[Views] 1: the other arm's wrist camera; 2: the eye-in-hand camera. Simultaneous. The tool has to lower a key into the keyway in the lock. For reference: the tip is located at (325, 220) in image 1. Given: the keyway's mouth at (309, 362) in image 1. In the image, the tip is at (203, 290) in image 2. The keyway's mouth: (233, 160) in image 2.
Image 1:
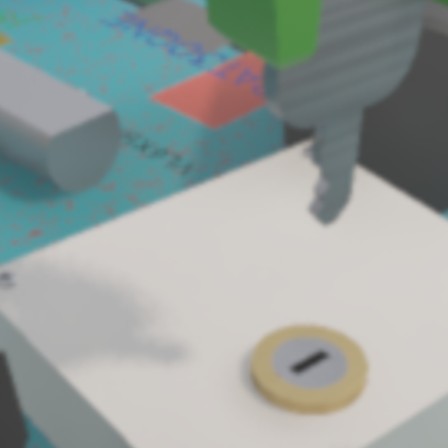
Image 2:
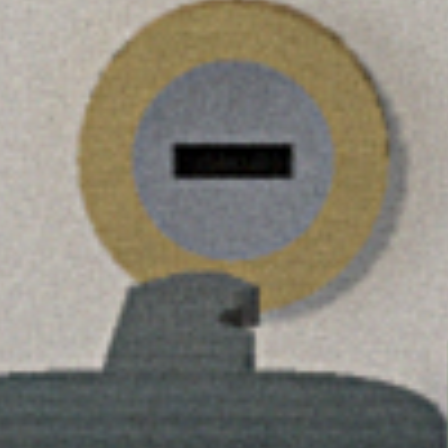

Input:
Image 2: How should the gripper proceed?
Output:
It's lined up and straight, so guide it straight in.
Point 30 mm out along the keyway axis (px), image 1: (324, 227)
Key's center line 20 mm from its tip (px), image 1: (338, 106)
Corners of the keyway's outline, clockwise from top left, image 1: (288, 368), (321, 349), (331, 356), (297, 375)
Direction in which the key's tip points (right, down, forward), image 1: [-0.04, 0.71, 0.71]
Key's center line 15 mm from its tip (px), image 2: (184, 373)
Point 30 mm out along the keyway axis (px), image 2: (204, 285)
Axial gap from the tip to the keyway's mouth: 31.4 mm
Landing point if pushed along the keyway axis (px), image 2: (232, 158)
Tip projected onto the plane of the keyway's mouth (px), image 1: (310, 362)
